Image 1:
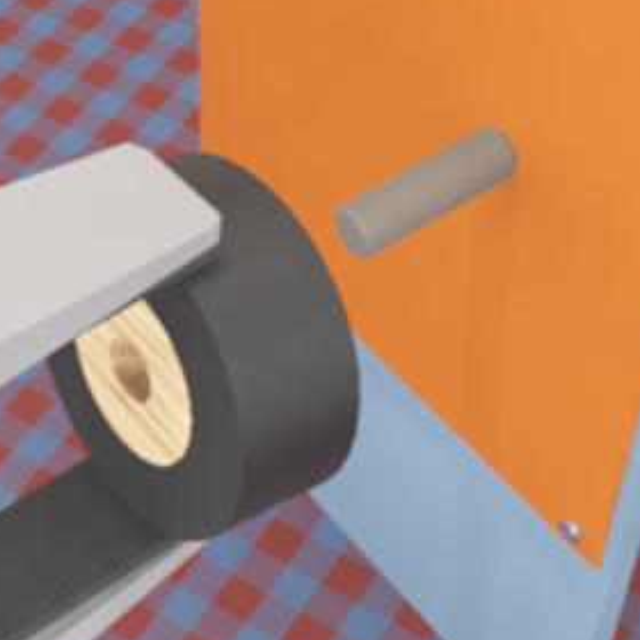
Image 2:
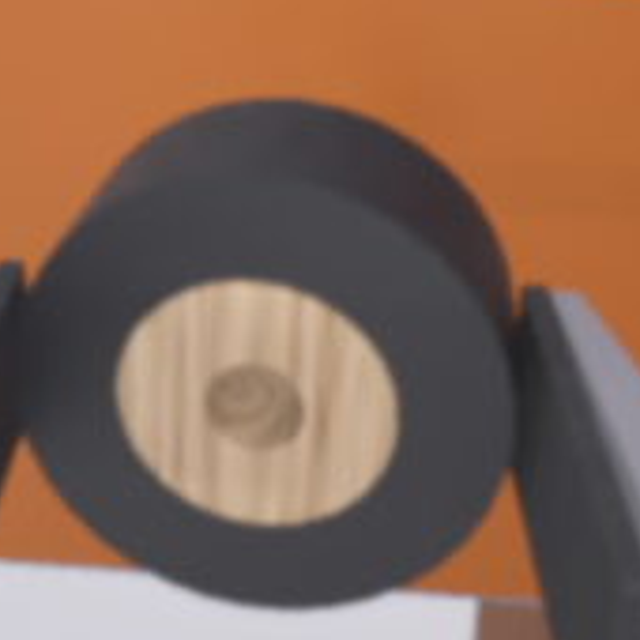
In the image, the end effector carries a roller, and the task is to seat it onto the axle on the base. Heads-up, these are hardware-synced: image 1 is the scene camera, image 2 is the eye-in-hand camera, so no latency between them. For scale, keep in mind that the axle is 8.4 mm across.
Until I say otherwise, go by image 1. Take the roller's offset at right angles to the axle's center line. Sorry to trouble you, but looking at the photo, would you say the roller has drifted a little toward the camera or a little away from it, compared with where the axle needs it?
toward

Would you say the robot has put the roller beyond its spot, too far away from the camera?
No

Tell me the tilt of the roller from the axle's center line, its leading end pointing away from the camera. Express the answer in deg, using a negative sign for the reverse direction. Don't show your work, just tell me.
+7

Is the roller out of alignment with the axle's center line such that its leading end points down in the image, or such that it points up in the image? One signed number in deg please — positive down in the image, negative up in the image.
+5
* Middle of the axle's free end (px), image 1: (349, 234)
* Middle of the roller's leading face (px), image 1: (247, 318)
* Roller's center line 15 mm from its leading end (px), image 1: (150, 360)
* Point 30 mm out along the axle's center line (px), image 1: (176, 331)
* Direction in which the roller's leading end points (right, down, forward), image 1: [0.83, -0.31, 0.47]
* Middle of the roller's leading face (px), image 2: (290, 301)
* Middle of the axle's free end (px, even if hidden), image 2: (395, 284)
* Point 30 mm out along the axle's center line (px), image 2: (415, 432)
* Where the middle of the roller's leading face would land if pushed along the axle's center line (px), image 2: (293, 179)
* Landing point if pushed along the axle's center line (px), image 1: (419, 221)
